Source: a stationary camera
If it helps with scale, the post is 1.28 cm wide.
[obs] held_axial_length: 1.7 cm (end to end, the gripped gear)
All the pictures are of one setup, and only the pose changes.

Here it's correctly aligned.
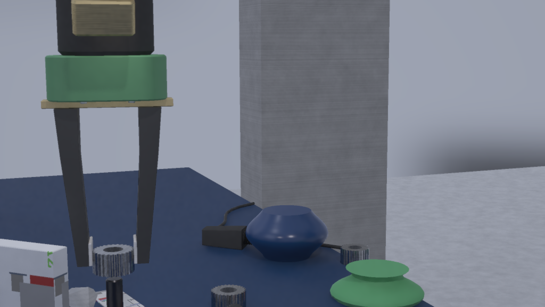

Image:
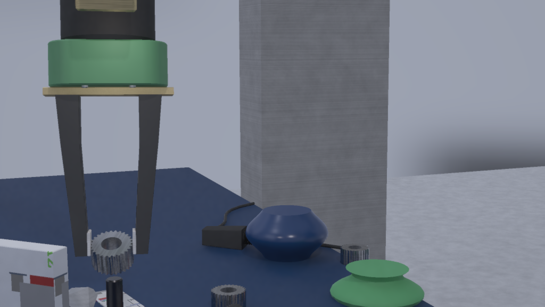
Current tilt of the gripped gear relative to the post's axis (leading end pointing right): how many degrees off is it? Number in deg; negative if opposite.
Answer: 3

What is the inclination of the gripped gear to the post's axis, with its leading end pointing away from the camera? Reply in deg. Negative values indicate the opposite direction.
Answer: 24

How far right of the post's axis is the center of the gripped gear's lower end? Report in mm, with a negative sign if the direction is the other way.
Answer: -0.3
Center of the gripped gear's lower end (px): (113, 261)
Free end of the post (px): (114, 278)

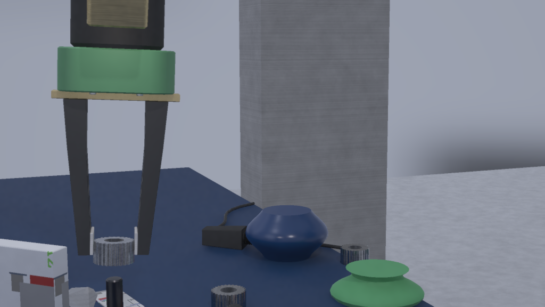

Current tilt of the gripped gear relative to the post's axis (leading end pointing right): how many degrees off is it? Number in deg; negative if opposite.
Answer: -2

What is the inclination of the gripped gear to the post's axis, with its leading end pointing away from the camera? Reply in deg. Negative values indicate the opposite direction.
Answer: -4

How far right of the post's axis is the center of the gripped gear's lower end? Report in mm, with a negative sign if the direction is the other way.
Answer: 0.2
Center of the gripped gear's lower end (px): (113, 261)
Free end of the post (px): (114, 278)

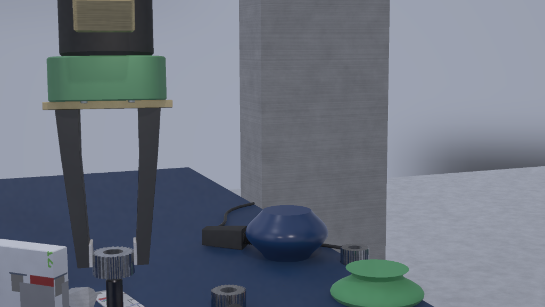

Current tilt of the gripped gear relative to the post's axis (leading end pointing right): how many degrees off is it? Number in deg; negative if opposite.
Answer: 0

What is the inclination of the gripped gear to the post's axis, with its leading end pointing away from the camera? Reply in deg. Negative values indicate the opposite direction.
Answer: 0

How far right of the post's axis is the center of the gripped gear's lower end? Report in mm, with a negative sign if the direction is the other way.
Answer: -0.1
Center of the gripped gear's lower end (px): (113, 273)
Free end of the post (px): (114, 278)
